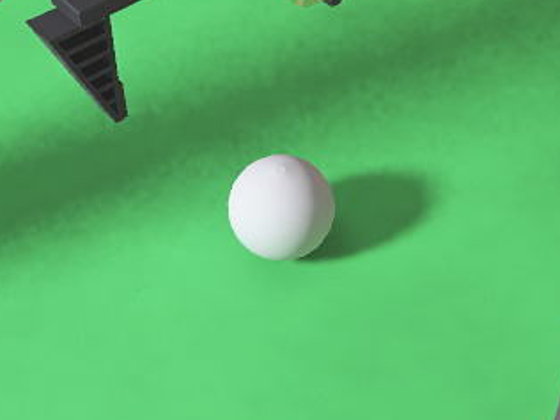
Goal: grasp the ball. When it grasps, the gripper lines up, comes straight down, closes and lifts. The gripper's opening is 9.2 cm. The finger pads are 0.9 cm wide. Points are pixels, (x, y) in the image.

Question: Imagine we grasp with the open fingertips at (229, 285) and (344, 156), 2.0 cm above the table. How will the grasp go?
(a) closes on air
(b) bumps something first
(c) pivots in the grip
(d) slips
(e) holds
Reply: e
